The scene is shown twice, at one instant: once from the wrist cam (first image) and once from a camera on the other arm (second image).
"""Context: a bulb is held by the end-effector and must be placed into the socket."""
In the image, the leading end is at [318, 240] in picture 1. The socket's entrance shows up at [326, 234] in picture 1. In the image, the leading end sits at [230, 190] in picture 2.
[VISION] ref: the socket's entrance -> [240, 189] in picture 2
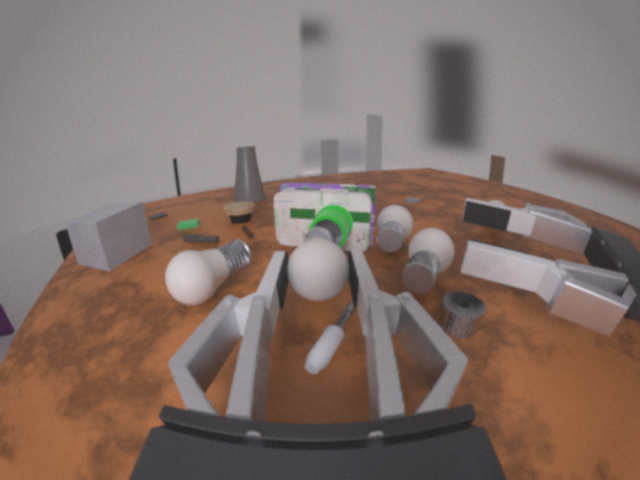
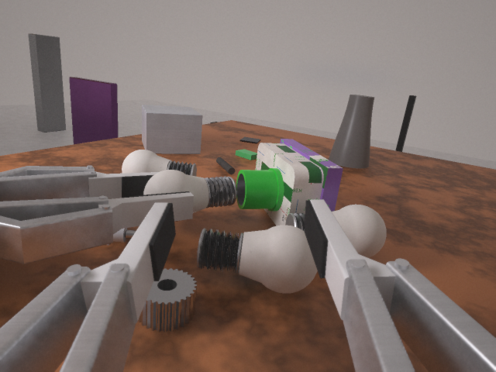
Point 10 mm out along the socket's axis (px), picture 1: [324, 238]
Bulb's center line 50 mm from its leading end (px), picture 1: [318, 267]
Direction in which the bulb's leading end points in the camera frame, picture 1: [0.00, -0.37, 0.93]
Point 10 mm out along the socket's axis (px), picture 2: [229, 189]
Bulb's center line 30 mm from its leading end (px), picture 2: [198, 193]
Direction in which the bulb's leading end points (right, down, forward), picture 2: [0.87, -0.07, 0.48]
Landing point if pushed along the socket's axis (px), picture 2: [239, 190]
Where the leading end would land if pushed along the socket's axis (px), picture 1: [321, 237]
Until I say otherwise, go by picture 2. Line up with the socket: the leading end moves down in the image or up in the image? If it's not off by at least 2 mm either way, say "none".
none
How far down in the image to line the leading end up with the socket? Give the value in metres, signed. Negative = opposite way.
-0.0012
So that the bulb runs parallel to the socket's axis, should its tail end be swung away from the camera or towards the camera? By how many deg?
Away, 14 degrees
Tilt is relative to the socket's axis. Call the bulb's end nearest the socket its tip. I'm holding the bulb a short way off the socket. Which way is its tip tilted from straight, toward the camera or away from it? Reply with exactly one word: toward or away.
away
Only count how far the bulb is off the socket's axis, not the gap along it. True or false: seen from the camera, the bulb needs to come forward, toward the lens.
True
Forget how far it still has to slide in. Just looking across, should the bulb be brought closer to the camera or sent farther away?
closer
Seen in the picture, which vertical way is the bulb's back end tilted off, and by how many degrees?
Down, 4°
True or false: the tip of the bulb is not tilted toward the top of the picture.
False
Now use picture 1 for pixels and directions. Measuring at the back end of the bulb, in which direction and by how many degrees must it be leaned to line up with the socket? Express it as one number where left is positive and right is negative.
+14°
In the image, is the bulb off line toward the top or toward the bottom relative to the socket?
Toward the bottom
